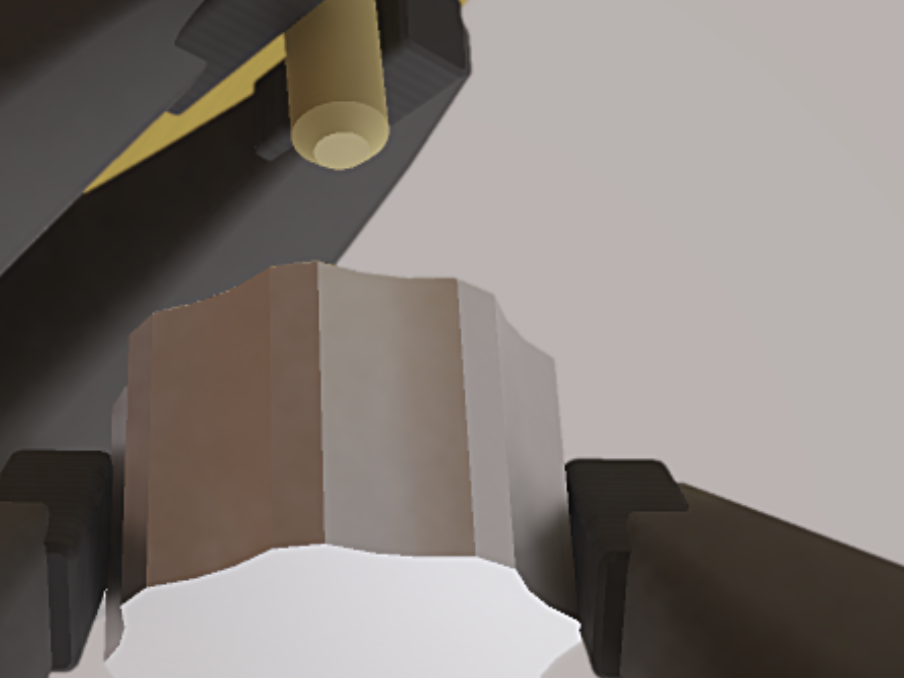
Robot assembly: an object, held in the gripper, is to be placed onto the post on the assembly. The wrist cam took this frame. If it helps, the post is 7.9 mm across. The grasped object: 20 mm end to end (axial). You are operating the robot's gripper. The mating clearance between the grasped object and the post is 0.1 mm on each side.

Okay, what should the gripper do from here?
Tilt the object's rear end 3° right, pivoting on its leading end. Move the object 2.2 mm right and 5.7 mm away from the camera. Then guide it straight on.

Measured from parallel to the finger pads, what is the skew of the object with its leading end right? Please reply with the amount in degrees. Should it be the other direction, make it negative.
-2

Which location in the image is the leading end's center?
[333, 390]

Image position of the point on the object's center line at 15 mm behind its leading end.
[338, 580]

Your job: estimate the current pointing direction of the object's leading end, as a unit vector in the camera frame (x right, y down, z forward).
[-0.03, -0.90, 0.43]

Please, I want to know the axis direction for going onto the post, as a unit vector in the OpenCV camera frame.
[-0.07, -0.90, 0.44]

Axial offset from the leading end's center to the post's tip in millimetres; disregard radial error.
26.0 mm

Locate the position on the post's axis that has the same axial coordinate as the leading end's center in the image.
[367, 428]

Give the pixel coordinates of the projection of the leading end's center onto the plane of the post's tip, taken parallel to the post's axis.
[309, 105]

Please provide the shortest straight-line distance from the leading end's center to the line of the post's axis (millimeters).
6.1
